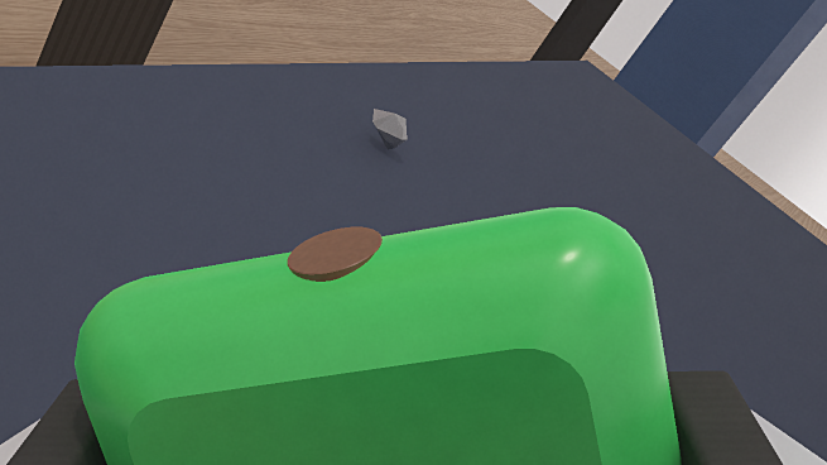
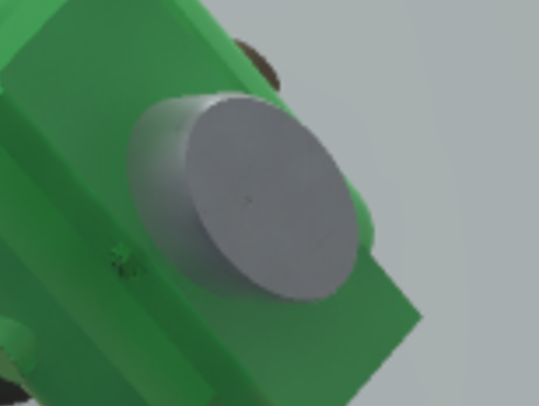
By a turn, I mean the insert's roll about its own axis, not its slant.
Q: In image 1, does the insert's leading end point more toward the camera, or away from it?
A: Away
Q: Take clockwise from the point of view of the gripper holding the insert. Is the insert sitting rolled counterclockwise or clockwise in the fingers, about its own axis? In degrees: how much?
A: Counterclockwise, 10°
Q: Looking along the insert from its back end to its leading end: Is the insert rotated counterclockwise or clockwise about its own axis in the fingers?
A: Counterclockwise
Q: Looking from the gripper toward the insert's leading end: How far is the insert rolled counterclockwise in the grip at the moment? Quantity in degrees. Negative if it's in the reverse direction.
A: 10
